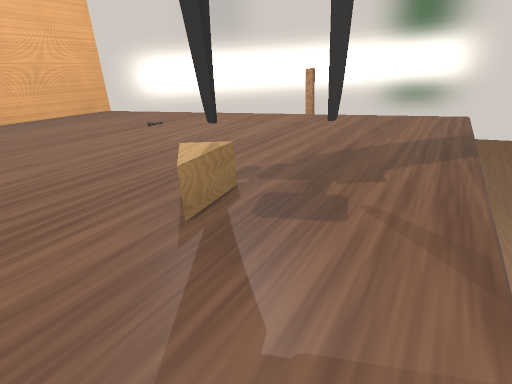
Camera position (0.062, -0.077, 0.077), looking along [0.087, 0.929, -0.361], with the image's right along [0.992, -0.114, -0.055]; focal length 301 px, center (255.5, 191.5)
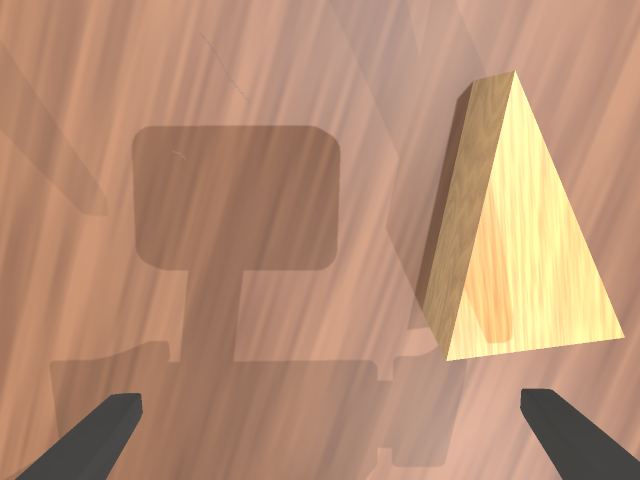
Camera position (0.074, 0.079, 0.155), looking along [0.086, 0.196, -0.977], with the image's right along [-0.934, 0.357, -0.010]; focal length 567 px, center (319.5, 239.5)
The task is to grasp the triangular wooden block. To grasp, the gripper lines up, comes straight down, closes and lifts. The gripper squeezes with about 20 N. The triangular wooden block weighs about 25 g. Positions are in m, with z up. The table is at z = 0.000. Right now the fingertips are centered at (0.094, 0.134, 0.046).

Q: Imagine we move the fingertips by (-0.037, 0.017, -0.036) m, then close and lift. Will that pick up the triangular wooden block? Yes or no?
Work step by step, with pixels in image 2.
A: Open fingertips: (332, 347) and (624, 343)
Their height above the table: 0.010 m
Way in: clear.
Between the pads: nothing. They close 0.003 m to the side of it.
Answer: No
